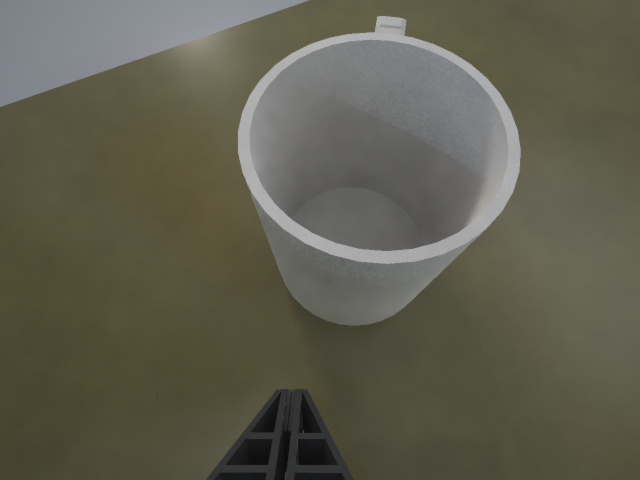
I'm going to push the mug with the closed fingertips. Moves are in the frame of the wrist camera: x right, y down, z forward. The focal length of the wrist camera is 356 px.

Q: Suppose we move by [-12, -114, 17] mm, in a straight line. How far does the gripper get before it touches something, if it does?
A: About 42 mm

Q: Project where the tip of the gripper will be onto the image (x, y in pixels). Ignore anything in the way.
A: [263, 87]

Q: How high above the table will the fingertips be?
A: 86 mm
